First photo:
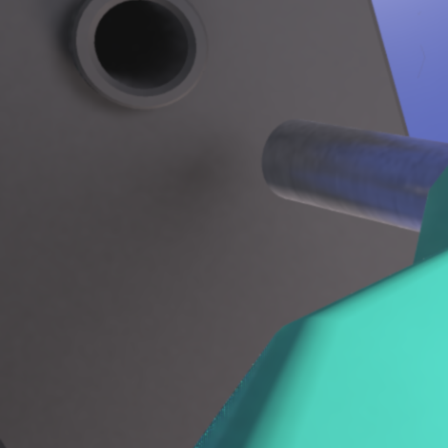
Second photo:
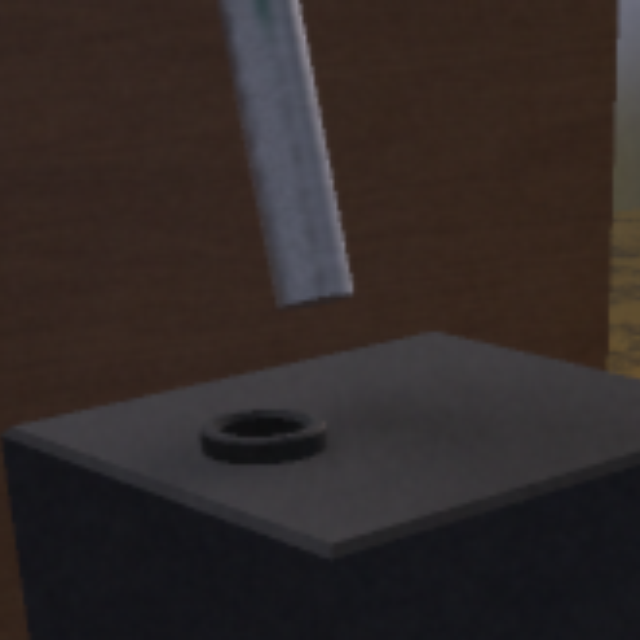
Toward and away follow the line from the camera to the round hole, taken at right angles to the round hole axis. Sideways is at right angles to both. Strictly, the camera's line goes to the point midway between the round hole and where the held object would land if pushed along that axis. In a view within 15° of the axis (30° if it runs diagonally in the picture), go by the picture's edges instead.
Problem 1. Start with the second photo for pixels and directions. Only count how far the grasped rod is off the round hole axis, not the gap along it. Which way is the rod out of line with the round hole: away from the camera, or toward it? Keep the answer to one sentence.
It is out of line away from the camera.

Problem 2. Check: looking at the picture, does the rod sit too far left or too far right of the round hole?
Too far right

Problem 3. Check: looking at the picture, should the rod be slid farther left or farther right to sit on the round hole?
Farther left

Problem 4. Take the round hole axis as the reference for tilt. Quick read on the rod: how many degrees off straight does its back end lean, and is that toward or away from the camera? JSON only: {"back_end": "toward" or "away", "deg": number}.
{"back_end": "away", "deg": 17.3}

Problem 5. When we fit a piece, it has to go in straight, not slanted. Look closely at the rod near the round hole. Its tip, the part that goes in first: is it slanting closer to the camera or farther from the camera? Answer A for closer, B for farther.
A

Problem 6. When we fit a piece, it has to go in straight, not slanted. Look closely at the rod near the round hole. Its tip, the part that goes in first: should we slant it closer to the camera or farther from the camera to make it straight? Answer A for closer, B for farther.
B

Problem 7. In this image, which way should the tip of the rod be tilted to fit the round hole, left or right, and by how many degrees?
Left, 8.3 degrees

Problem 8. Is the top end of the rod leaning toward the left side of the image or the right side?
Left side
